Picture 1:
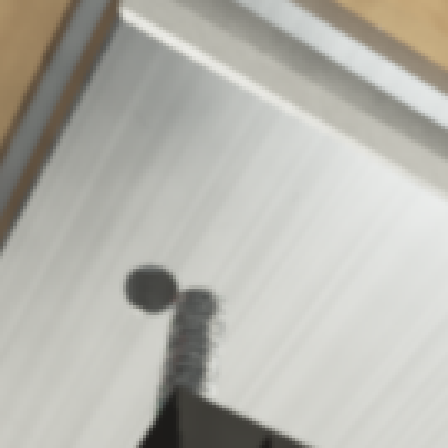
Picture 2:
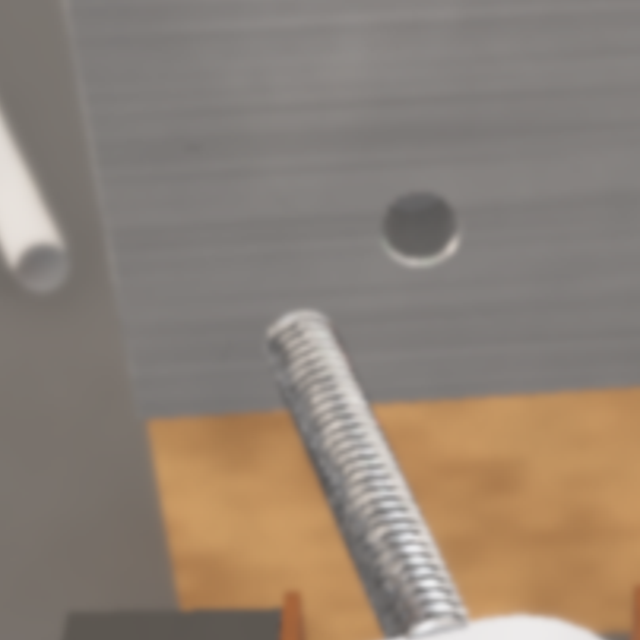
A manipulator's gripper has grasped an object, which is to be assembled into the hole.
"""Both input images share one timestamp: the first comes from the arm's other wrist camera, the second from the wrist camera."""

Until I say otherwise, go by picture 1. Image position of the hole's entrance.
(150, 290)

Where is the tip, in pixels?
(200, 306)

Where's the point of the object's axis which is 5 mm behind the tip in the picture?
(191, 358)

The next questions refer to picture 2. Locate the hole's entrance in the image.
(420, 228)

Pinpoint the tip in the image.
(299, 341)

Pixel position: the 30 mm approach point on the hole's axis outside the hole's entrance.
(471, 566)

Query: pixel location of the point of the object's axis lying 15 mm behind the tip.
(376, 515)

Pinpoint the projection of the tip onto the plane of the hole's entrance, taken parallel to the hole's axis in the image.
(293, 231)

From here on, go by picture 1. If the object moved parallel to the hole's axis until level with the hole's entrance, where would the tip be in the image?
(199, 219)

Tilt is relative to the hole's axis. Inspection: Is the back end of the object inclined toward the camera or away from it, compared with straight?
The back end is inclined 10° away from the camera.

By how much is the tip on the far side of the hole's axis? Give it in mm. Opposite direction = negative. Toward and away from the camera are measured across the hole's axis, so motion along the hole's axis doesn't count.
-6.2

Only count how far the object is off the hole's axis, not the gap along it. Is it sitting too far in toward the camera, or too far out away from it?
Too far in toward the camera

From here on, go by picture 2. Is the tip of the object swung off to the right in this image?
No.

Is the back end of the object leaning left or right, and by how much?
Right, 12°

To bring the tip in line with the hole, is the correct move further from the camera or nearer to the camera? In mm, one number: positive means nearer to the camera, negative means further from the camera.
-0.6
